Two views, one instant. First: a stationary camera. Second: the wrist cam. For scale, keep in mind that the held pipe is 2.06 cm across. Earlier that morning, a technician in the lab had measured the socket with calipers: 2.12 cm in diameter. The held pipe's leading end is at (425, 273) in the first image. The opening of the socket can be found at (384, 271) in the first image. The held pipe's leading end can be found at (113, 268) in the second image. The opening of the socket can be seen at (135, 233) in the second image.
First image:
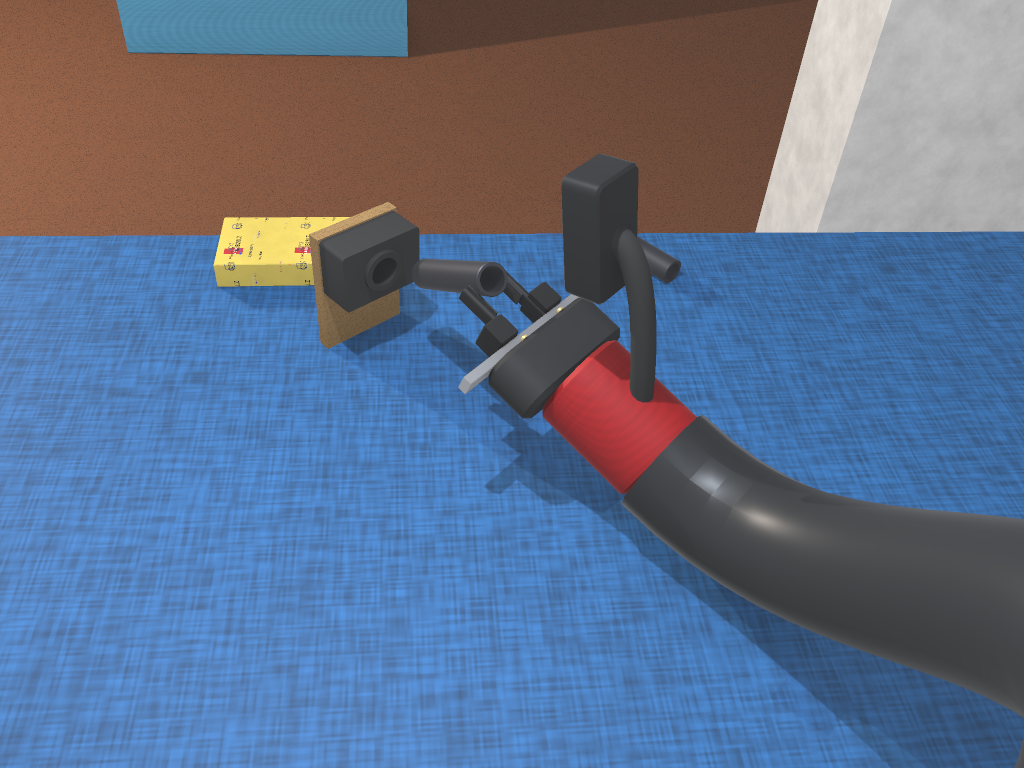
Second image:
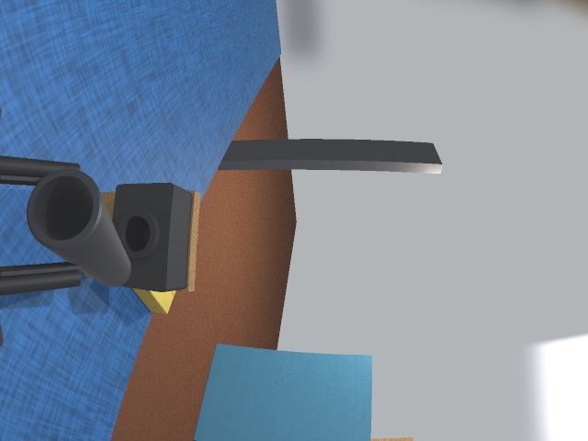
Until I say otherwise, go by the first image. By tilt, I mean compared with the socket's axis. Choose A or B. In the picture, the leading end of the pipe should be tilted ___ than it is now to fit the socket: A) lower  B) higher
B
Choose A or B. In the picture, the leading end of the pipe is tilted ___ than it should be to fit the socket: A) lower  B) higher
A
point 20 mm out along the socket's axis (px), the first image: (403, 285)
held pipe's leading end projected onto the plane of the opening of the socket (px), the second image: (133, 268)
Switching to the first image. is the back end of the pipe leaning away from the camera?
no
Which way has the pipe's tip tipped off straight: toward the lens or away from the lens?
Away from the lens, by 32°.
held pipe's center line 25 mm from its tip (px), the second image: (106, 260)
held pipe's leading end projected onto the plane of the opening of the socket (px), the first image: (408, 261)
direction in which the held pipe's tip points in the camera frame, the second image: [-0.41, 0.28, 0.87]
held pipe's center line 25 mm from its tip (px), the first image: (440, 275)
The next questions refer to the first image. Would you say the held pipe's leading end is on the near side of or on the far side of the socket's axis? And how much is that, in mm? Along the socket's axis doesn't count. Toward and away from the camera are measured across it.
14 mm to the far side
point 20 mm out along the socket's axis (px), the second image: (115, 230)
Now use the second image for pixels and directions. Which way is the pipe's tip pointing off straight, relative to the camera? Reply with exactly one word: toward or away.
away
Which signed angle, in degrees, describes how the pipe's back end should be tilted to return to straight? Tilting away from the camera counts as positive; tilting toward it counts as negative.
+32°
